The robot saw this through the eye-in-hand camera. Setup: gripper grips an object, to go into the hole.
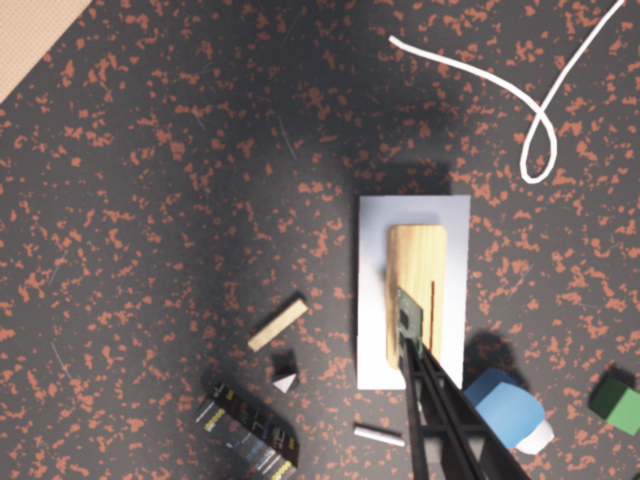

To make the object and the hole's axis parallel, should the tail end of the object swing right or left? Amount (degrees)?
0°
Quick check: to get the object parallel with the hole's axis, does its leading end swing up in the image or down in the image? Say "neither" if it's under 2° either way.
neither
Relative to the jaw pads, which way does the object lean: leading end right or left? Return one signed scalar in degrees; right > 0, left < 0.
0
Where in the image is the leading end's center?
(398, 325)
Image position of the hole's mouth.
(431, 320)
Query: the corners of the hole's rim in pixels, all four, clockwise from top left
(431, 280), (435, 280), (432, 359), (428, 359)
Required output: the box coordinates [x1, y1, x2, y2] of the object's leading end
[395, 286, 400, 363]
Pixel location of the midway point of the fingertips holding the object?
(411, 348)
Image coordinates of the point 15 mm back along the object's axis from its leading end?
(404, 336)
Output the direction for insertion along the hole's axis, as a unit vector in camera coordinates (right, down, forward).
[0.01, -0.11, 0.99]
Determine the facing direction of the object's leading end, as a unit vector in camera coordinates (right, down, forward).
[0.01, -0.11, 0.99]
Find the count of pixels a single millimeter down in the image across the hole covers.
1.5
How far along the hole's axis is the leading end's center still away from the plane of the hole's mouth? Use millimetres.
4 mm
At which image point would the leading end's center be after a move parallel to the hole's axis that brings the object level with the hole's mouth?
(396, 323)
